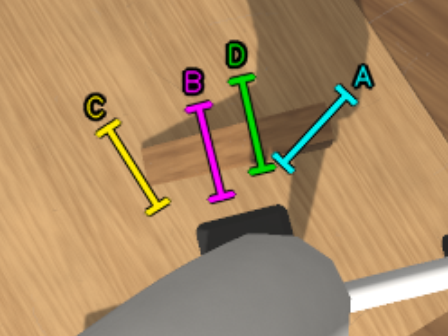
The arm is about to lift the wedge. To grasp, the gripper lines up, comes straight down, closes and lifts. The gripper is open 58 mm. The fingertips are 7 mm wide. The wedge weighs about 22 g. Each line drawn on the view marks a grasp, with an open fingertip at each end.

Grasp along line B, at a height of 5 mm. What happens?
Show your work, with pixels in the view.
Open fingertips: [198, 107] and [221, 196]
Way in: clear.
The fingers overlap it by 7 mm from their tips.
Width at the pads: 23 mm
Once gripped, the pads press on it head-on.
Weight: about 22 g
Center of mass: [259, 140], 31 mm horizontally from the middle of where it's gripped
The pads can hold that.
Answer: It's held firmly, and lifts cleanly.
